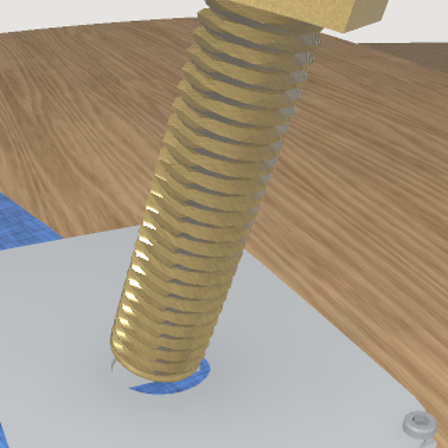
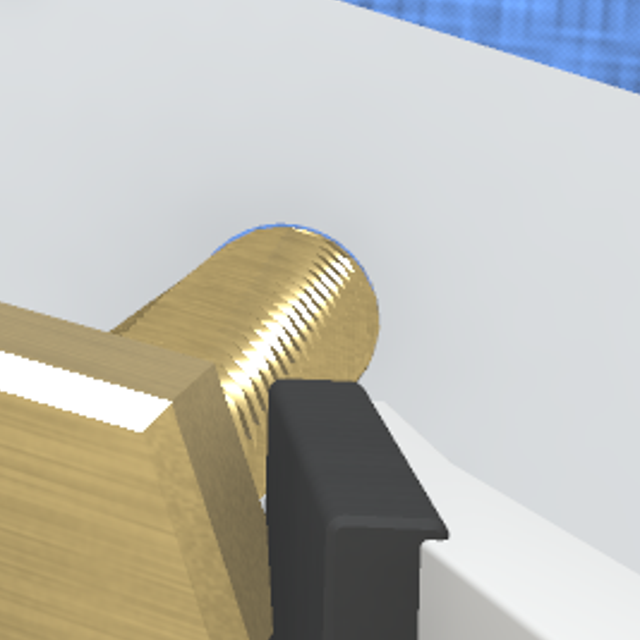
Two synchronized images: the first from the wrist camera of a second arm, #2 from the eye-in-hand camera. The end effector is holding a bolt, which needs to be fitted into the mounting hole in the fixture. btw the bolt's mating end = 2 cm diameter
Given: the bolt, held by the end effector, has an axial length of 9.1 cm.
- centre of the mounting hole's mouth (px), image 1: (161, 365)
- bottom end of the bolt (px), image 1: (155, 350)
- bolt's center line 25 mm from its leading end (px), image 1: (186, 254)
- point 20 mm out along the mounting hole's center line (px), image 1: (158, 280)
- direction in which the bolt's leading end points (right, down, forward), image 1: [-0.23, 0.76, 0.60]
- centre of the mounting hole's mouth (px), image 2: (283, 319)
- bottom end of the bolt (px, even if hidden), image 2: (290, 314)
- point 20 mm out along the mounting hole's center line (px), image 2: (298, 344)
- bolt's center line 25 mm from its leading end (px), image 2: (232, 368)
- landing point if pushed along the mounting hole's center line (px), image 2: (287, 309)
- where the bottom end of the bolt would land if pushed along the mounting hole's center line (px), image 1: (155, 365)

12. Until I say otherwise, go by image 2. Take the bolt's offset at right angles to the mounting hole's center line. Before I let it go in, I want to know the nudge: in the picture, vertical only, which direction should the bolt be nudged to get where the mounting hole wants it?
Down

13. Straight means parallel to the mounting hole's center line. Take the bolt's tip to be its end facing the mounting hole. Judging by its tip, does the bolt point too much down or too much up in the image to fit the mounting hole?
up

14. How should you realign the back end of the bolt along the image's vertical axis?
Tilt it up

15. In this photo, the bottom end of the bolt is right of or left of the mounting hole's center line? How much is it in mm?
0.5 mm right

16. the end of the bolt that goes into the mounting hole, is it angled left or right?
right

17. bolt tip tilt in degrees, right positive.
17
